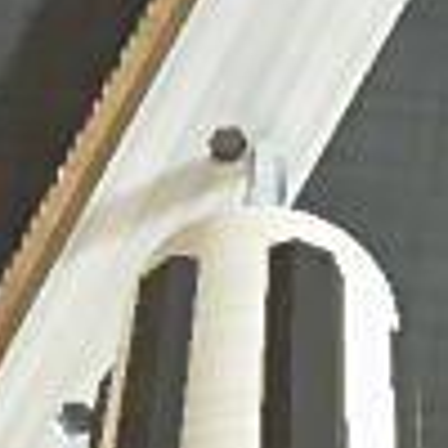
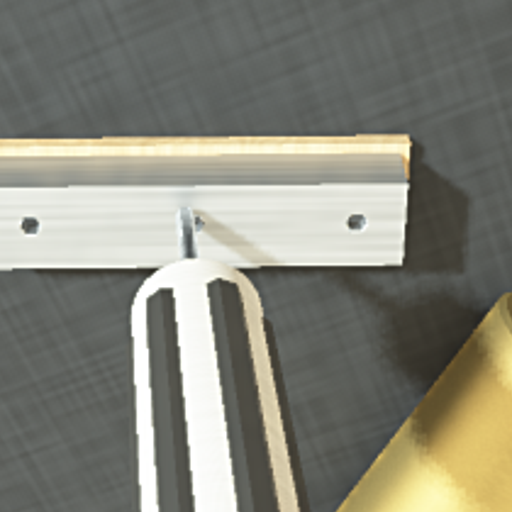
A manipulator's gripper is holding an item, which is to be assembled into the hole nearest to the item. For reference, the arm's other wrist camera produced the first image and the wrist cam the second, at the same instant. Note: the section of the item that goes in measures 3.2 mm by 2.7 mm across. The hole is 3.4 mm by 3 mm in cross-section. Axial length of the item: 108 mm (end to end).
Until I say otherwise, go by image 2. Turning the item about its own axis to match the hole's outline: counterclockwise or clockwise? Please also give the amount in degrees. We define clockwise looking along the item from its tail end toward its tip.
Hard to tell from this view: probably between 10 degrees clockwise and 18 degrees counterclockwise. A closer look or another angle would help.
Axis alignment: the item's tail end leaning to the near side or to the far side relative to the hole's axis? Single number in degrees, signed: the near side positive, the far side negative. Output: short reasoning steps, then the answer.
Tip at x=184, y=214
50 mm back along its center line: x=204, y=379
If it were straight, that would be at x=176, y=376
The difference has a component of 2.3 px to the far side
At about 6.2 px/mm, that's 2.3 / 6.2 = 0.4 mm
Its tail end leans asin(0.4 / 50) = 0° that way
Final answer: 0
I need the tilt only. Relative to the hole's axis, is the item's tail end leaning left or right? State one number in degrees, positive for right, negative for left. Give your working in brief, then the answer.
Tip at x=184, y=214
50 mm back along its center line: x=204, y=379
If it were straight, that would be at x=176, y=376
The difference has a component of 28.0 px right
At about 7.33 px/mm, that's 28.0 / 7.33 = 3.8 mm
Its tail end leans asin(3.8 / 50) = 4° that way, so its tip points left
Final answer: +4
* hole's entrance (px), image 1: x=227, y=146
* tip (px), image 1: x=267, y=156
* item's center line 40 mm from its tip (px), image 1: x=257, y=377
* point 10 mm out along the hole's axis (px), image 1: x=229, y=185
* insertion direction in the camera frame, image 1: [-0.01, -0.24, 0.97]
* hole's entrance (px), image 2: x=193, y=225
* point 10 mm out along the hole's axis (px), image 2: x=192, y=252
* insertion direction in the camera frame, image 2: [-0.01, -0.59, 0.81]
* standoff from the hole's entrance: 2.1 mm
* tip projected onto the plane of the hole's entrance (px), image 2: x=185, y=209
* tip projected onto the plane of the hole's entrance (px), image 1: x=266, y=148
